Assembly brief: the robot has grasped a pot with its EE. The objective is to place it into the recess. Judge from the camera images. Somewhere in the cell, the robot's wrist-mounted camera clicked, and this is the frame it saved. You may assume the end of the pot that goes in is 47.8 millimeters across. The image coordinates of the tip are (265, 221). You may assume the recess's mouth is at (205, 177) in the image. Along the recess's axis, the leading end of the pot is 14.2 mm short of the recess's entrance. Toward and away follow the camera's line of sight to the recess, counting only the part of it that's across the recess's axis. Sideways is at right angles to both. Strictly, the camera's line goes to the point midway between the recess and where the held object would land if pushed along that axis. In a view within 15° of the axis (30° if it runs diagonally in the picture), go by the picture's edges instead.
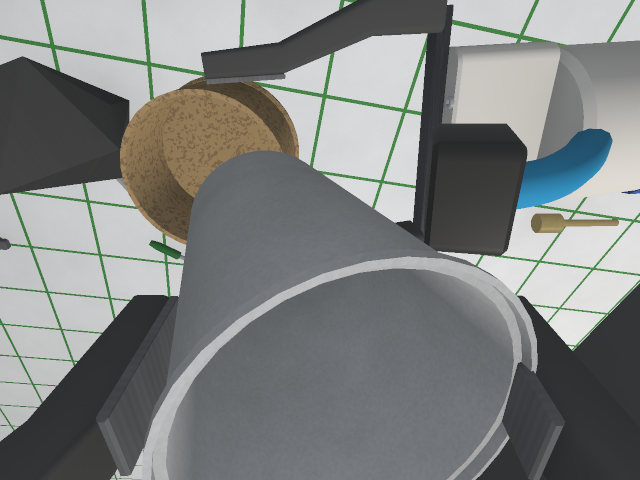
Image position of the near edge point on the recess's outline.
(240, 109)
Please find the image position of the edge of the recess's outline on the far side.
(174, 235)
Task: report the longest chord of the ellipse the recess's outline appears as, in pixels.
166 px
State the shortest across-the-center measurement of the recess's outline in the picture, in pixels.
141 px
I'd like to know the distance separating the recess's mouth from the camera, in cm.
14.2 cm
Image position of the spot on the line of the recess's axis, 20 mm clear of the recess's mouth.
(186, 198)
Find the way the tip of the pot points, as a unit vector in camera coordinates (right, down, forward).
[-0.29, -0.40, 0.87]
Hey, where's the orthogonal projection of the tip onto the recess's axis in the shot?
(192, 192)
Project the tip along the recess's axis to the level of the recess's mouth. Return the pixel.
(270, 205)
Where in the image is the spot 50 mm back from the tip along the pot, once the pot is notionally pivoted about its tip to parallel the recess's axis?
(232, 319)
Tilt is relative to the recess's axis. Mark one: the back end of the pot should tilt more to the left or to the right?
left
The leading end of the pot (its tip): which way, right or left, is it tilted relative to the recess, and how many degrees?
Left, 13.1°
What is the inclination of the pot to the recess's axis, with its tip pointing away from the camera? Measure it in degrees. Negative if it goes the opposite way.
12.7
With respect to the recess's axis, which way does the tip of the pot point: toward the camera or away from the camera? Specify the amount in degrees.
away, 12.7°
